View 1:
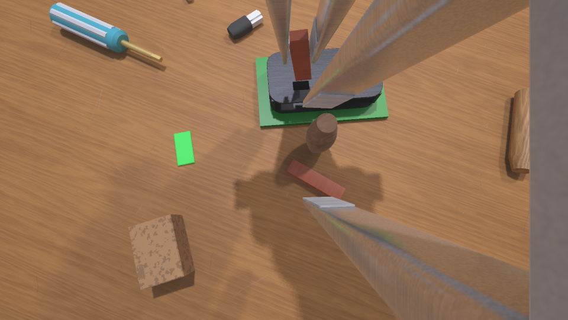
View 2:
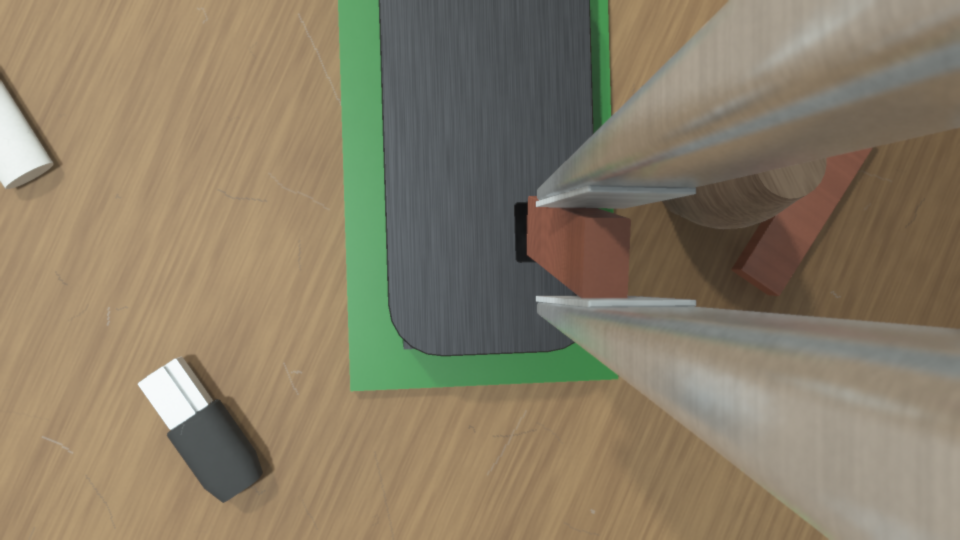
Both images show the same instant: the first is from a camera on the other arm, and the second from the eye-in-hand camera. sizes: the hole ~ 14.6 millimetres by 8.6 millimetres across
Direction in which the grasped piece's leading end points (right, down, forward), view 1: [0.13, 0.20, 0.97]
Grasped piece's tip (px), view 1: (303, 76)

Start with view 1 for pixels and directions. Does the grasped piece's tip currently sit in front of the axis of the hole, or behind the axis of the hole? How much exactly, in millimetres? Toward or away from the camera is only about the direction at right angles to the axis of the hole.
Behind, 0.3 mm
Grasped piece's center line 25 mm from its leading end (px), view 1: (301, 60)
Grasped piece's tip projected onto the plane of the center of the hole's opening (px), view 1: (301, 85)

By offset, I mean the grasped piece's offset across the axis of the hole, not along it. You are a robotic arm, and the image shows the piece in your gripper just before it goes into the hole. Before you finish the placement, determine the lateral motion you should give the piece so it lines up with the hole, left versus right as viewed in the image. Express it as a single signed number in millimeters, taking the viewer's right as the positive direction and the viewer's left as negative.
-0.7 mm

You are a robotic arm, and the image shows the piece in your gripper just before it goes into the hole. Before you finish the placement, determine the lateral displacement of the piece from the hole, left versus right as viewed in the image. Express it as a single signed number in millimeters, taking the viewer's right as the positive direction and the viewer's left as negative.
+0.7 mm
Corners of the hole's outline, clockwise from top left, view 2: (514, 203), (548, 202), (550, 260), (516, 261)
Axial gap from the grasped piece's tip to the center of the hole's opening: 16.6 mm
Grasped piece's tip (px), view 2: (544, 225)
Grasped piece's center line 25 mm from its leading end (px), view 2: (566, 238)
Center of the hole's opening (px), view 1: (301, 85)

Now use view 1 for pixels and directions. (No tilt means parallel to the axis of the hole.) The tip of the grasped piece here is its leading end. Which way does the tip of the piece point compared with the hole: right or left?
Right

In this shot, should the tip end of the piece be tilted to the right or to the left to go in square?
It should be tilted to the left.
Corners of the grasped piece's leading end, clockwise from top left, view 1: (295, 73), (310, 71), (311, 79), (295, 81)

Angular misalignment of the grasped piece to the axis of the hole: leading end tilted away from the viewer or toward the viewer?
Away

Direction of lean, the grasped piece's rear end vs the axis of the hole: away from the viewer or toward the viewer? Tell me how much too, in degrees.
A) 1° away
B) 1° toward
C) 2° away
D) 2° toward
D
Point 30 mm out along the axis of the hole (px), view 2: (555, 226)

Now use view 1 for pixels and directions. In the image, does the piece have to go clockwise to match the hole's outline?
No.

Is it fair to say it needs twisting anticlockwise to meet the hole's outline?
Yes
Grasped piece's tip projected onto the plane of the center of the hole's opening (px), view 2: (532, 229)
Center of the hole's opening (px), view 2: (532, 232)

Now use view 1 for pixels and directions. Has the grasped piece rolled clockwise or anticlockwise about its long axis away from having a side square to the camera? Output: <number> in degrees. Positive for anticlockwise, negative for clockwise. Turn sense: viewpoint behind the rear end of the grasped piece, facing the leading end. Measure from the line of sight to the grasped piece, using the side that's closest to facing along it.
-3

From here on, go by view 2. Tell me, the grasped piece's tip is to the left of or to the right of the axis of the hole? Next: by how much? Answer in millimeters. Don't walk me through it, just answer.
Left, 0.2 mm

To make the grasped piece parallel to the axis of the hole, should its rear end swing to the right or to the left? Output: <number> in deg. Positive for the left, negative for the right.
0
